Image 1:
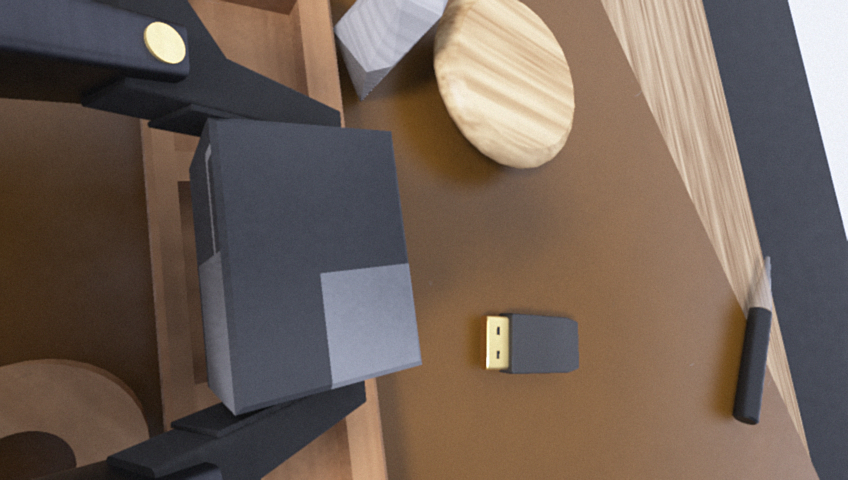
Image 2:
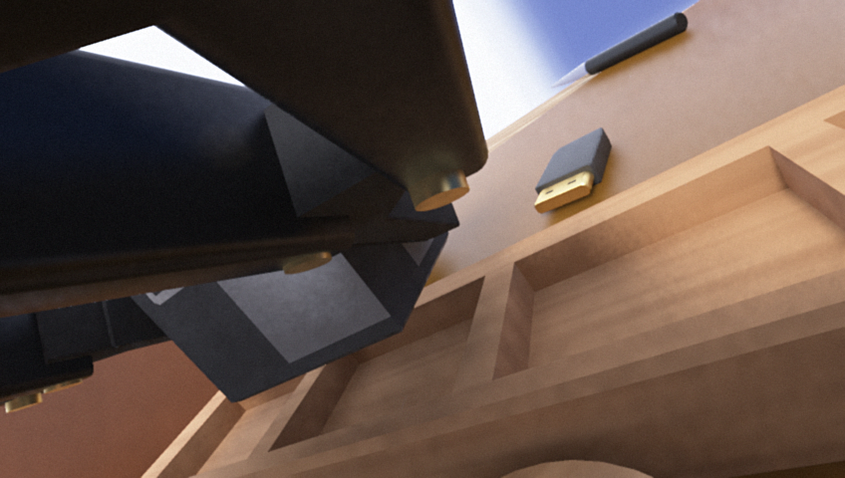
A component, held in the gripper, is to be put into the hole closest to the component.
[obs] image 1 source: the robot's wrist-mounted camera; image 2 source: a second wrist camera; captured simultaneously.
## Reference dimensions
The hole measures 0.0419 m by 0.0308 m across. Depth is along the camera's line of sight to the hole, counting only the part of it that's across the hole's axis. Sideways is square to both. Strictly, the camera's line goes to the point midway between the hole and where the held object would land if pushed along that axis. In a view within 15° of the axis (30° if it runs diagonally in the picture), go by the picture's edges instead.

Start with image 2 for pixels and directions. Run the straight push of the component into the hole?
Yes. It's lined up and straight, so guide it straight in.
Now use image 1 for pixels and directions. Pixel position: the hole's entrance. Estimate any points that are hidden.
[263, 272]
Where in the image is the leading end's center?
[277, 267]
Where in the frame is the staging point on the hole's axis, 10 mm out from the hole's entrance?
[274, 268]
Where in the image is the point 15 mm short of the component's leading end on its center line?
[299, 260]
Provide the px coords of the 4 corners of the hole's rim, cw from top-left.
[177, 180], [318, 181], [338, 352], [194, 384]
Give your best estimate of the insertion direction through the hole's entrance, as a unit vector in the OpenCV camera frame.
[-0.54, 0.15, 0.83]
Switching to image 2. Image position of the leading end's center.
[347, 318]
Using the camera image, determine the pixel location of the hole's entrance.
[380, 360]
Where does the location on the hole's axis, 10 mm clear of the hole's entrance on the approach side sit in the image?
[348, 321]
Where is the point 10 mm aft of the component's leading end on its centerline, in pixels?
[313, 277]
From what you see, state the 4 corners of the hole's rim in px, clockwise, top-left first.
[340, 341], [485, 275], [452, 393], [267, 452]
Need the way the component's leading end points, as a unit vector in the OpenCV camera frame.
[0.58, 0.79, 0.22]
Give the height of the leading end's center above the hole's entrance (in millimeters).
10.4
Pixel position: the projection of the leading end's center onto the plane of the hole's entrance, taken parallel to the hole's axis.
[380, 359]
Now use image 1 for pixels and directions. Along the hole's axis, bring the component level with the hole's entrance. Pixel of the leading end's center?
[264, 271]
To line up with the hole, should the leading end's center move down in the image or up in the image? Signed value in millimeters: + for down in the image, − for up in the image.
0.2
